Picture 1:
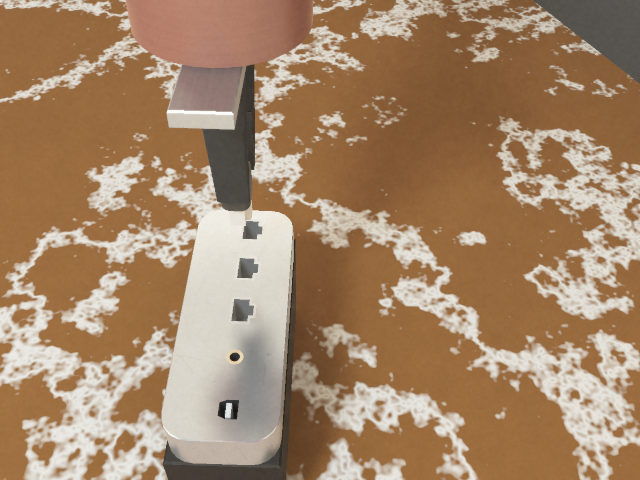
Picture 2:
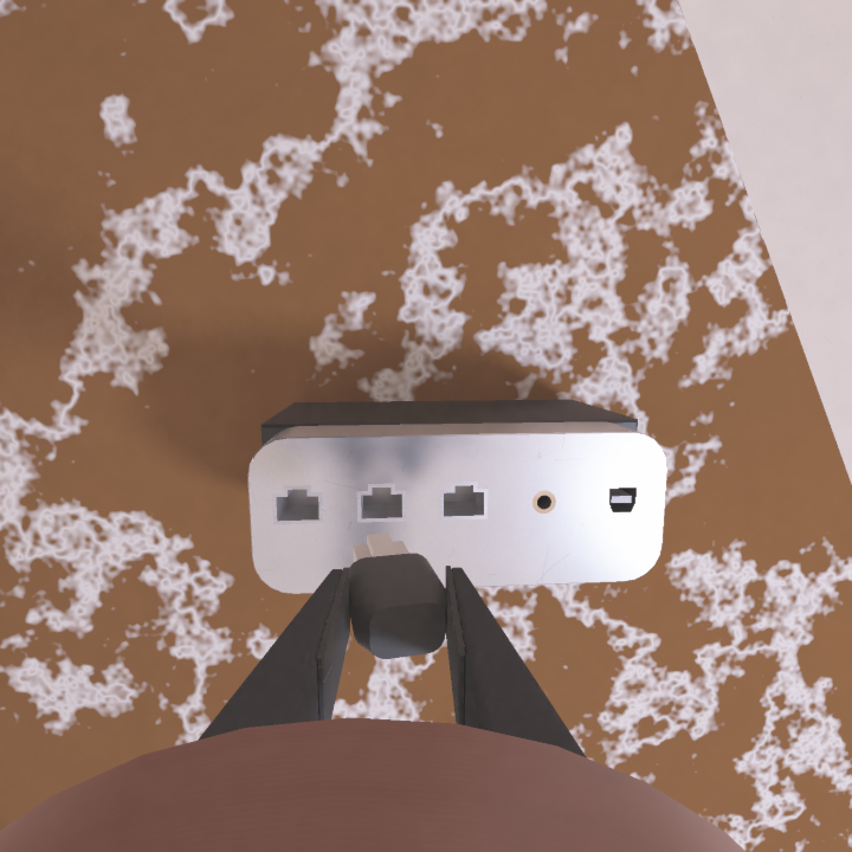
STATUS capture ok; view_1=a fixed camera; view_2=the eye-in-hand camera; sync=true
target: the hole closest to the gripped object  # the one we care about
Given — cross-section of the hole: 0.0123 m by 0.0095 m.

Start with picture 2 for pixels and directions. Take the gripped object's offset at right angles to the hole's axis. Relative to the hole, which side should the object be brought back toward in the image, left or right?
Right
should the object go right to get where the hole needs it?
yes
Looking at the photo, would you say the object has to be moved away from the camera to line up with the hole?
No
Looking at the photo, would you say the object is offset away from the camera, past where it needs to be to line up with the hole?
Yes
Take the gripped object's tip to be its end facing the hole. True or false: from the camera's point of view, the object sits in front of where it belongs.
False
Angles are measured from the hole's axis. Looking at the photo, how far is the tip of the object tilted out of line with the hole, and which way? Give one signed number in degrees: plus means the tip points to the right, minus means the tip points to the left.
-9.3°
